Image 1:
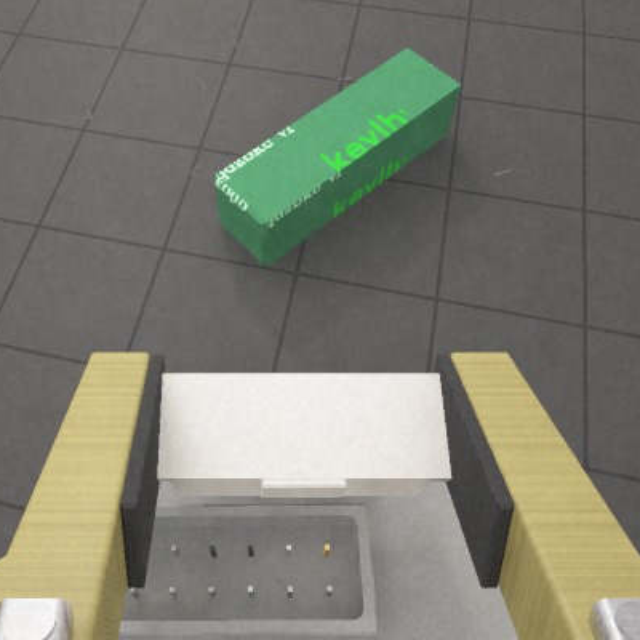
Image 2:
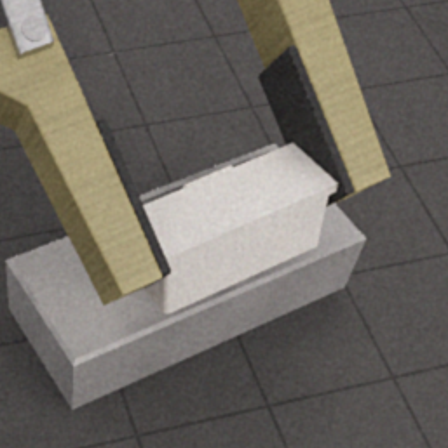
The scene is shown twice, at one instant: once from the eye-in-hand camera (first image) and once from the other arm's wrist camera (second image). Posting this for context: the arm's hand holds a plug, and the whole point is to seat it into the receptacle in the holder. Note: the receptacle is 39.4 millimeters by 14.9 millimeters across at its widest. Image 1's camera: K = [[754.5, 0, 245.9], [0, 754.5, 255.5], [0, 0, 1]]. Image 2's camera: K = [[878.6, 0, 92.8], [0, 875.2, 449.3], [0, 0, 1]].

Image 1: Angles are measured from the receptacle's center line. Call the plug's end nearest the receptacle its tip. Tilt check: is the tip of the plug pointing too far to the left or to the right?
left
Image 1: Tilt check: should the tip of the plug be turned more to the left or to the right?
right
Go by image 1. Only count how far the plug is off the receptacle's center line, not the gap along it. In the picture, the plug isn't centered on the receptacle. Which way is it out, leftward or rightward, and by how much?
Rightward, 10.5 mm
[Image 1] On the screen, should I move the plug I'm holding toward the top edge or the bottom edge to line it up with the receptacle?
bottom
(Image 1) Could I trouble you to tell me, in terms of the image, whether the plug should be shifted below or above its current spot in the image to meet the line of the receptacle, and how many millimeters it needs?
Below, 17.2 mm
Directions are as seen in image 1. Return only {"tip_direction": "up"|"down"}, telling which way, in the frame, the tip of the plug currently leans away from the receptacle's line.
{"tip_direction": "up"}
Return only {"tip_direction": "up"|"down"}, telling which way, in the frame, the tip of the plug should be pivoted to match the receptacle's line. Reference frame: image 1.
{"tip_direction": "down"}
